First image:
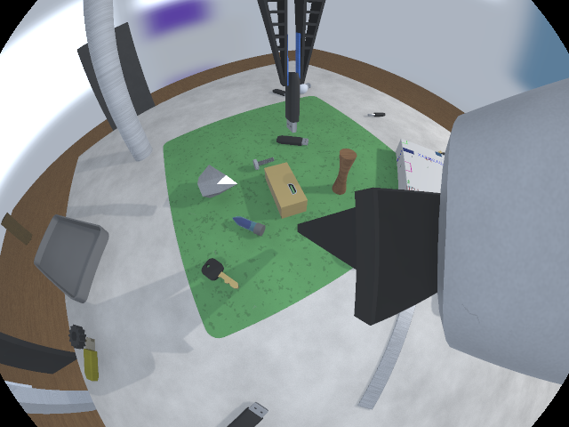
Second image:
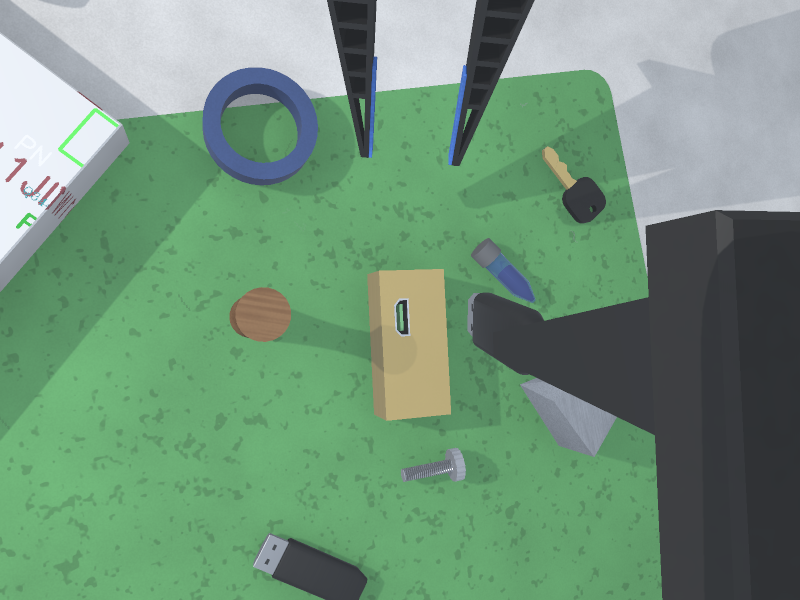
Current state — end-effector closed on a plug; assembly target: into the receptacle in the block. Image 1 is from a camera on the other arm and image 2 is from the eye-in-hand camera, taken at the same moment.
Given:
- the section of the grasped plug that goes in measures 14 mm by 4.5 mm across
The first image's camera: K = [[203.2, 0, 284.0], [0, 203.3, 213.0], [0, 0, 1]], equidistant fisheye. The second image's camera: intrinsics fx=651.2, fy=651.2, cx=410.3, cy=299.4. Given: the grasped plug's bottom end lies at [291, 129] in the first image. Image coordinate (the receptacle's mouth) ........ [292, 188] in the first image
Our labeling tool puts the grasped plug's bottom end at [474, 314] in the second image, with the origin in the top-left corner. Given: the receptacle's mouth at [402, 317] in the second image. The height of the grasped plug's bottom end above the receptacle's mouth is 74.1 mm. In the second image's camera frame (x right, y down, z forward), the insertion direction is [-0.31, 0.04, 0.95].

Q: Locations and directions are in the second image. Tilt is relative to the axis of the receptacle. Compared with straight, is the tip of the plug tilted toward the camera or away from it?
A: The tip is tilted 5° away from the camera.
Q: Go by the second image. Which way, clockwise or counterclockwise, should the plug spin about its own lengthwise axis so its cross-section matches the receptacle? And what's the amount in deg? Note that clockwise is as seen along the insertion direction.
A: counterclockwise, 1°
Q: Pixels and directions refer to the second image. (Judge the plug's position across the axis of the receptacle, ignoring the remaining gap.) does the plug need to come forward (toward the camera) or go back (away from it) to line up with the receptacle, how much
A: forward, 0.8 mm
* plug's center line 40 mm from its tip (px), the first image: [292, 82]
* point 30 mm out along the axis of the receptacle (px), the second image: [425, 316]
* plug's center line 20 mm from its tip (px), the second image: [497, 326]
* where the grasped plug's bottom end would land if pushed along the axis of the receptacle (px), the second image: [403, 317]
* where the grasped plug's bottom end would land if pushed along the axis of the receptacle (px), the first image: [291, 188]
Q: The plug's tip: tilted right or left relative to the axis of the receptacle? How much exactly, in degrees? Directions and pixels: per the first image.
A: left, 1°
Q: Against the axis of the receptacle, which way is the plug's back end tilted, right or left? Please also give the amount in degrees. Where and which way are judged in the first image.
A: right, 1°
